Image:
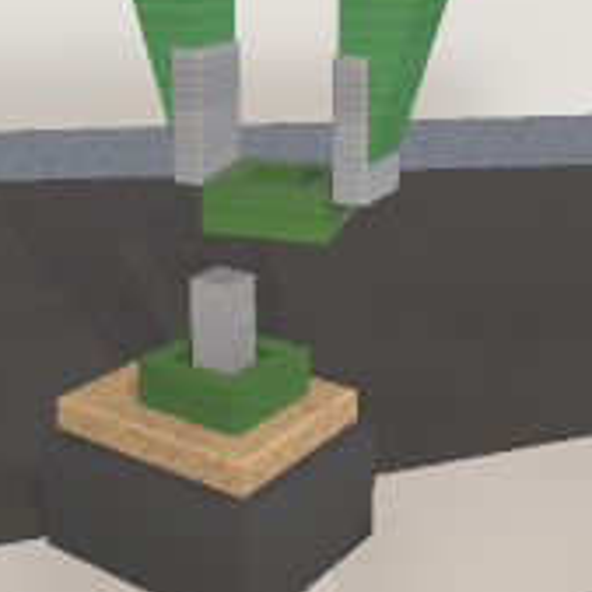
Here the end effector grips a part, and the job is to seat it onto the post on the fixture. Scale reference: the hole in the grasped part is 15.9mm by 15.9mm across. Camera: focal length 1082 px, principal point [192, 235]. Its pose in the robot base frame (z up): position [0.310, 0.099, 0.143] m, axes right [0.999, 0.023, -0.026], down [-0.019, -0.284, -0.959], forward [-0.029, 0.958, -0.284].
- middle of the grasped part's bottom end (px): [280, 221]
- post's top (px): [222, 276]
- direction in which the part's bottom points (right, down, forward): [0.01, 0.96, 0.29]
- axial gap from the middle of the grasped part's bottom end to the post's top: 9.5 mm
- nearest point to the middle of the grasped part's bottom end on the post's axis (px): [221, 234]
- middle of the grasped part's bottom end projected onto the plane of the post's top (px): [280, 261]
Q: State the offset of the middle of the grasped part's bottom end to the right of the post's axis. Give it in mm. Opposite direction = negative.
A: 13.0
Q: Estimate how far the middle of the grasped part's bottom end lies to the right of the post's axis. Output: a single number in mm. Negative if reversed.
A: 13.0
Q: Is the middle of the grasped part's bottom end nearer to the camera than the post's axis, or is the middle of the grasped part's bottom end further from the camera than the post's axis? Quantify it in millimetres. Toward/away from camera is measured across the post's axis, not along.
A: Hard to tell from this view: somewhere between 4.0 mm further and 15.0 mm further. A closer look or another angle would help.
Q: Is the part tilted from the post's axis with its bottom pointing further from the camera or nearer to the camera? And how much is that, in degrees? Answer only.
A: 0.6° further
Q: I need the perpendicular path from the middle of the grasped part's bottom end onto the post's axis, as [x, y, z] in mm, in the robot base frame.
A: [-13.2, -9.4, 0.0]
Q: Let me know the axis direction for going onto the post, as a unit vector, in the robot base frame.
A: [0.00, 0.00, -1.00]
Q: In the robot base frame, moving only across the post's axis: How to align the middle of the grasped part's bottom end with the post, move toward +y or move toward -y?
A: -y
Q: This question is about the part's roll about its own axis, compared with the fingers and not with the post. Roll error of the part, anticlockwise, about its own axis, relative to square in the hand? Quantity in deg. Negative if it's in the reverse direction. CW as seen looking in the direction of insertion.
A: 12.3
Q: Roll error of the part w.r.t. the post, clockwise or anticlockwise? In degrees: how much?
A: 18.2° anticlockwise
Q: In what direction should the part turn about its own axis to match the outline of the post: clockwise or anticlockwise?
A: clockwise
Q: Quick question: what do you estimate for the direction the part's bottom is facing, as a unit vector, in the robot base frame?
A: [-0.01, 0.01, -1.00]
